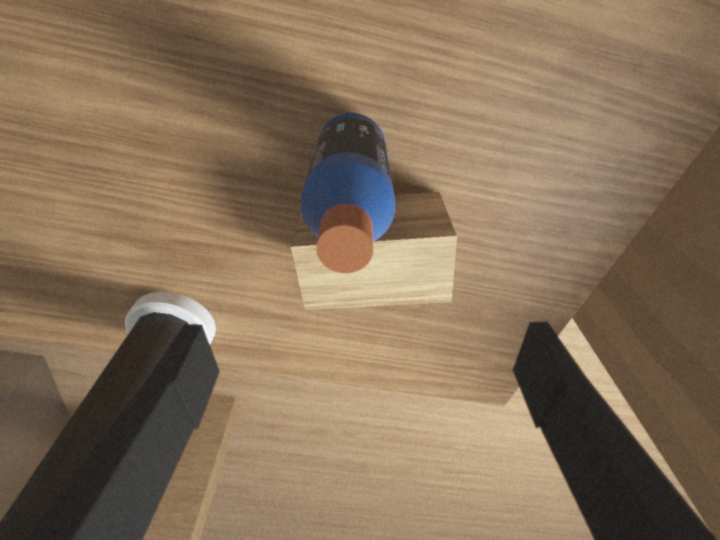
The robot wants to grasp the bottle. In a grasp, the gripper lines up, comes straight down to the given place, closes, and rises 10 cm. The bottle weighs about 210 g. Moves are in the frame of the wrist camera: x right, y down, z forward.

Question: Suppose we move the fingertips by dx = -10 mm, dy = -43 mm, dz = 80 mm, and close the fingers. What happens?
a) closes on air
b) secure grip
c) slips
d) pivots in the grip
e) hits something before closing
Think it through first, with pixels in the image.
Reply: Open fingertips: [252, 237] and [437, 235]
Their height above the table: 131 mm
Way in: clear.
The fingers overlap it by 20 mm from their tips.
Width at the pads: 27 mm
Once gripped, the pads press on it head-on.
Weight: about 210 g
Center of mass: [349, 179], 5 mm horizontally from the middle of where it's gripped
The pads can hold that.
Answer: b
